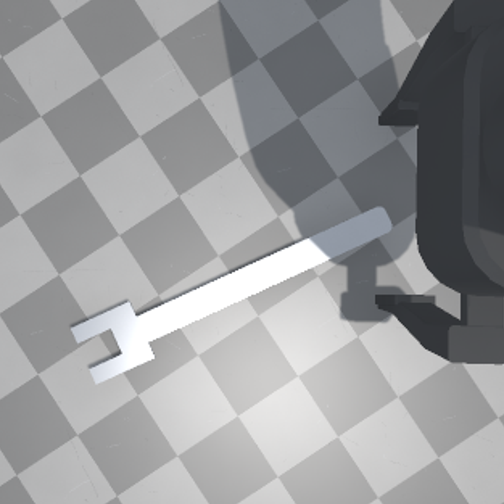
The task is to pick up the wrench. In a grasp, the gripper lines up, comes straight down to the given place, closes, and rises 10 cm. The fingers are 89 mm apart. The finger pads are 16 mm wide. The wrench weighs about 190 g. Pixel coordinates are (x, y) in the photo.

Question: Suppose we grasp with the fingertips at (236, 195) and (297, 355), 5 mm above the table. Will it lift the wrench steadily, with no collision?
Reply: Yes.
